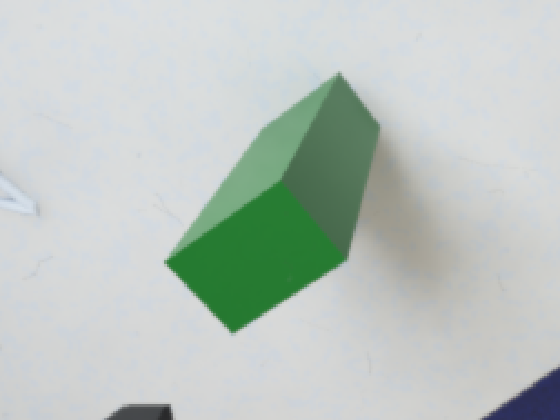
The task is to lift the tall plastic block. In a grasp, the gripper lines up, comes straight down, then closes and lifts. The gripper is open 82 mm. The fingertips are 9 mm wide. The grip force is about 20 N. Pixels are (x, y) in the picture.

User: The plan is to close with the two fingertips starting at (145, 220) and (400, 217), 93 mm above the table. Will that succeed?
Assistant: Yes.
